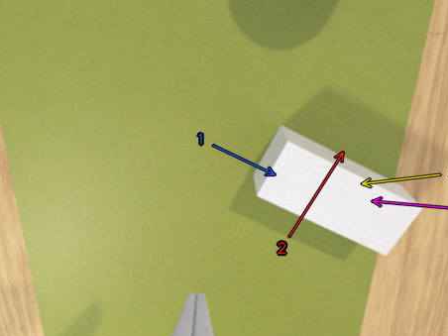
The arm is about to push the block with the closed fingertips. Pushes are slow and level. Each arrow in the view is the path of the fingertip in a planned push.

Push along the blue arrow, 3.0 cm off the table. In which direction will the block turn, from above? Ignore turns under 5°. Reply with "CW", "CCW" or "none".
none
